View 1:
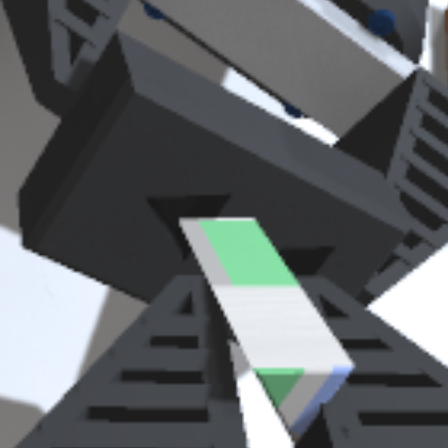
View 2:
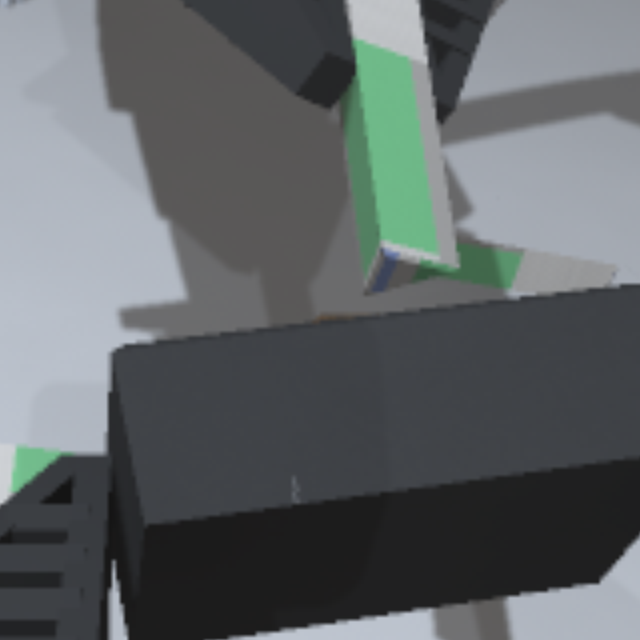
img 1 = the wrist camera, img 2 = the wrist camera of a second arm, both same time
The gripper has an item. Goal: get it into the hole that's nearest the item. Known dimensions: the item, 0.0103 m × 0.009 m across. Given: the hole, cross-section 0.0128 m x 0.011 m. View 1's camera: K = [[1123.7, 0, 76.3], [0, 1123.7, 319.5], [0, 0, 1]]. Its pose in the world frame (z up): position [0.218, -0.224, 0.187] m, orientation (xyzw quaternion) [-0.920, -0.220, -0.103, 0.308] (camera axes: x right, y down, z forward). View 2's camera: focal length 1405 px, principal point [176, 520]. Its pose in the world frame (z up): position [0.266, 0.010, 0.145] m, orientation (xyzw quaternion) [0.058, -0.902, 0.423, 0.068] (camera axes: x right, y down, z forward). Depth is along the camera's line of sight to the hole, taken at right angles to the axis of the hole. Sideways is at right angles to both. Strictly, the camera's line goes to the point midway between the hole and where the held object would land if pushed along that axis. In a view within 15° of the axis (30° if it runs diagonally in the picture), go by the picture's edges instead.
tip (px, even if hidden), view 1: [213, 238]
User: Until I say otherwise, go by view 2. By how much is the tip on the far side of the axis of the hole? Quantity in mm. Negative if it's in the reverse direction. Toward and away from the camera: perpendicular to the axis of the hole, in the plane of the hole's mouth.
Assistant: -3
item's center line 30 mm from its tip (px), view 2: [366, 20]
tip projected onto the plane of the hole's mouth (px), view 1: [200, 201]
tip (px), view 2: [401, 275]
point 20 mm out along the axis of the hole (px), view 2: [374, 217]
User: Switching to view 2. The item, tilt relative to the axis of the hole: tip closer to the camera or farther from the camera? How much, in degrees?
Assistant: farther, 6 degrees
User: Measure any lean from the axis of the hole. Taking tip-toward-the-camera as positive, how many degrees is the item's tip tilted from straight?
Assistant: -6 degrees
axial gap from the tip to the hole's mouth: 10 mm
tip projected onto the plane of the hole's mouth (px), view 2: [428, 362]
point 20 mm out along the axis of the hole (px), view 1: [212, 293]
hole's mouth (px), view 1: [187, 218]
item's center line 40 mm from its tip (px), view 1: [287, 371]
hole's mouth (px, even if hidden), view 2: [422, 379]
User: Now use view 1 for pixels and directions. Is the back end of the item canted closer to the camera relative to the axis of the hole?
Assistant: yes
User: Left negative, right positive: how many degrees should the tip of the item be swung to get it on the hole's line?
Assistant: 3°
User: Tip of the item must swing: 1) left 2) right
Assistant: 2
